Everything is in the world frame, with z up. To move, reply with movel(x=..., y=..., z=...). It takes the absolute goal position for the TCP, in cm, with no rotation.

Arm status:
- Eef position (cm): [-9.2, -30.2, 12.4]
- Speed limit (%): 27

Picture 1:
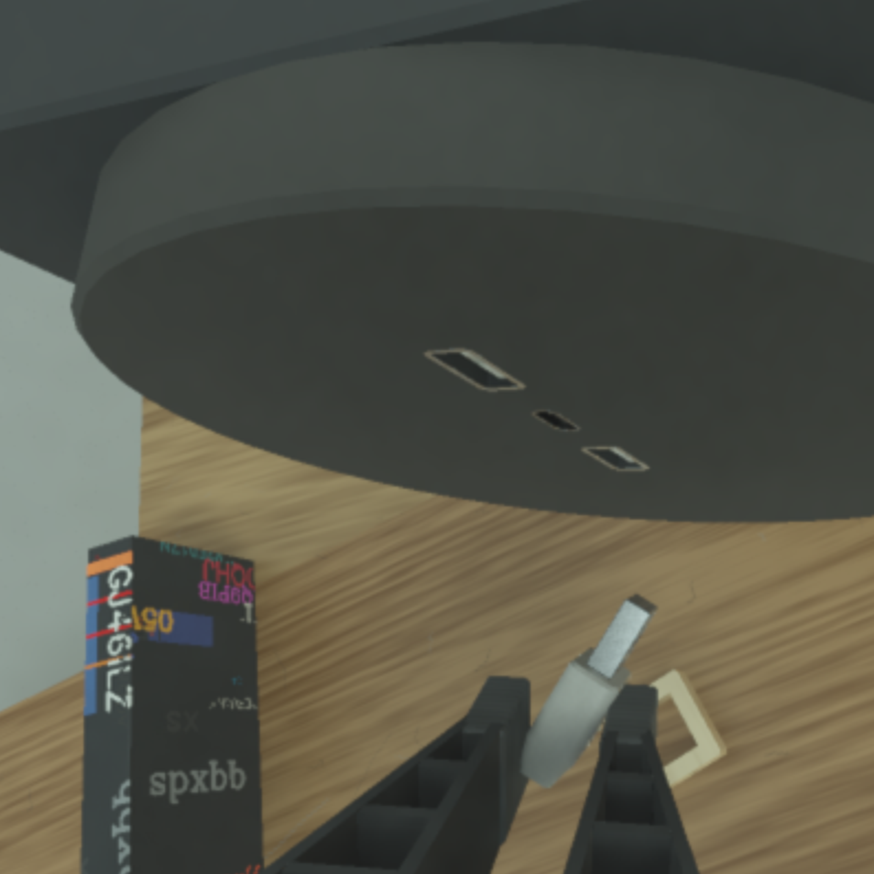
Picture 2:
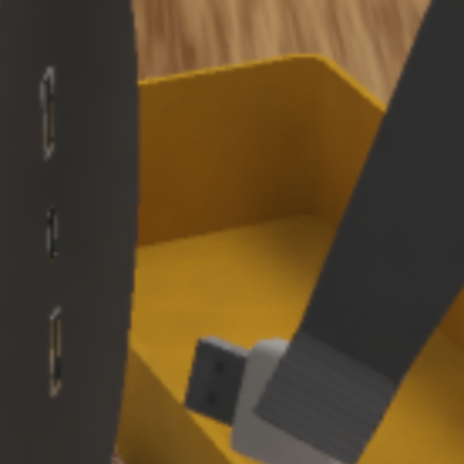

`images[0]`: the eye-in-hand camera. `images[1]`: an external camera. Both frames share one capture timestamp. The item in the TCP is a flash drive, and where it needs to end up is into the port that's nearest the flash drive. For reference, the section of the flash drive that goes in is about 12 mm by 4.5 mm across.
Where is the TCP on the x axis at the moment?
-9.2 cm
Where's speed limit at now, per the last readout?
27%
